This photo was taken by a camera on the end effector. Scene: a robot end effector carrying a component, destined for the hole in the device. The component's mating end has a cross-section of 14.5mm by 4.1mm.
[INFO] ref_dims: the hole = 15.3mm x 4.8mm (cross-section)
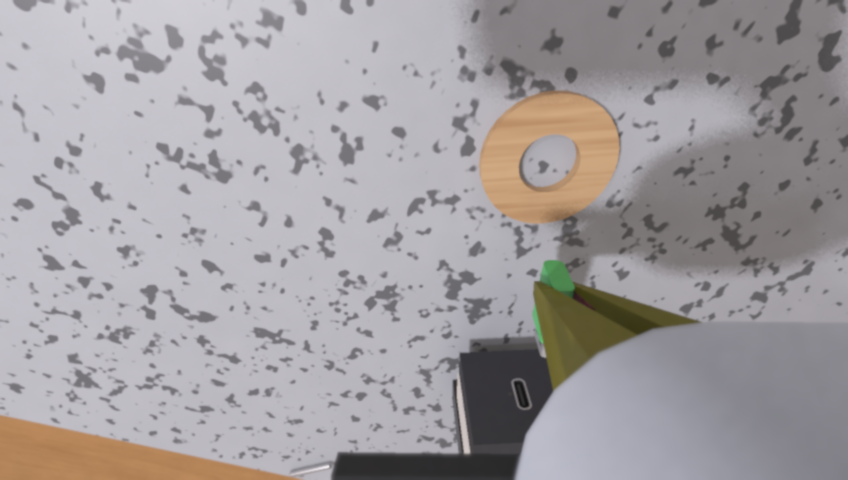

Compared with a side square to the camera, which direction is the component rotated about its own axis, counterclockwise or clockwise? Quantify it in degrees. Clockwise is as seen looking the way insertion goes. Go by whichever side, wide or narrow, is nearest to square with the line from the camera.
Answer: Counterclockwise, 22°
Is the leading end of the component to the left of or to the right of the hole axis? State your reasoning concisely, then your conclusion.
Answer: Tip at (541,344), hole at (521,393)
Gap along the axis ≈ 32.6 mm
Pushed straight in, it lands at (532,392)
Its miss has a component of 10.7 px right
Scale that way ≈ 2.23 px/mm
Offset = 10.7 / 2.23 = 4.8 mm
Answer: Right
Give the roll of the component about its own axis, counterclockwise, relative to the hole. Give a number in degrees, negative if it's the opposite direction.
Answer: -3
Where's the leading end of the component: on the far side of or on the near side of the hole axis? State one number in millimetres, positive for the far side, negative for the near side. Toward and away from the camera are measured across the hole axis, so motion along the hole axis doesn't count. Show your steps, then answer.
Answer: Tip at (541,344), hole at (521,393)
Gap along the axis ≈ 32.6 mm
Pushed straight in, it lands at (532,392)
Its miss has a component of 3.6 px to the far side
Scale that way ≈ 1.74 px/mm
Offset = 3.6 / 1.74 = 2.1 mm
Answer: 2.1
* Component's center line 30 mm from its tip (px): (554,290)
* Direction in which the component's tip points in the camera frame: [-0.01, 0.83, 0.56]
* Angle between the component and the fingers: 67°
